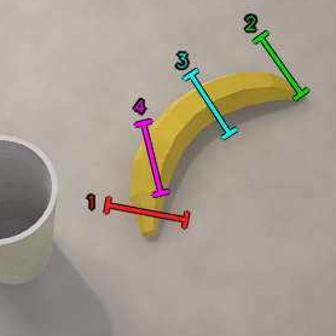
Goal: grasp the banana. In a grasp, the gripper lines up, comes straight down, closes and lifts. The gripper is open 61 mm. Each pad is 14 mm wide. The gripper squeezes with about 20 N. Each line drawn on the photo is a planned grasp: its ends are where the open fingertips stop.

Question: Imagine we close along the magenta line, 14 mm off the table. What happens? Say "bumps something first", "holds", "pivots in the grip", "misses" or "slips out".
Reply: bumps something first
